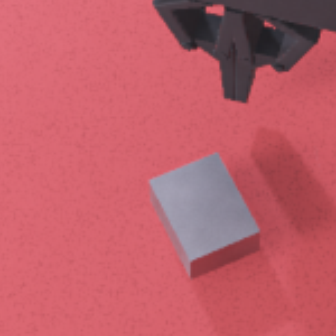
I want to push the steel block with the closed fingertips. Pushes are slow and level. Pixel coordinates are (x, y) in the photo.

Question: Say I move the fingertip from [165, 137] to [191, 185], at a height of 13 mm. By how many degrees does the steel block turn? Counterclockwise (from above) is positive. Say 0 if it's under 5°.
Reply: 0

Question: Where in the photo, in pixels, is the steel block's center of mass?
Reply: [204, 215]

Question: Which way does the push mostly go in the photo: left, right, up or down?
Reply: down
